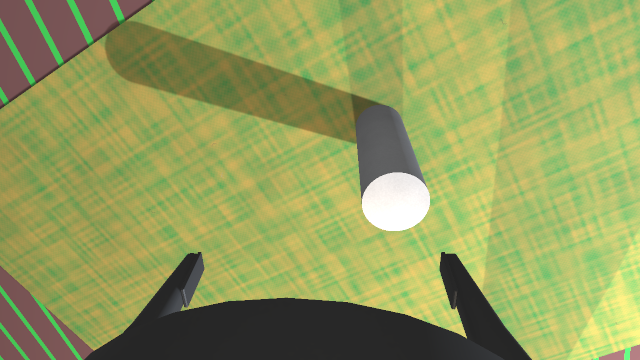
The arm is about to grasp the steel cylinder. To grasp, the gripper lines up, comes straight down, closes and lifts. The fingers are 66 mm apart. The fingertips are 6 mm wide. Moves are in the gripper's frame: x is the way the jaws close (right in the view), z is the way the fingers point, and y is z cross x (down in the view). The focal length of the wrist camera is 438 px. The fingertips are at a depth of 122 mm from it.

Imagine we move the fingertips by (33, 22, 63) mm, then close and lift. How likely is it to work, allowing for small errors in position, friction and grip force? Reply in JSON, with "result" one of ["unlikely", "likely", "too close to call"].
{"result": "unlikely"}

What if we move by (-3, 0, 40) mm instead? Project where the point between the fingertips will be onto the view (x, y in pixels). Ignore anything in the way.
(316, 190)

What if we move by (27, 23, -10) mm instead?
(419, 348)
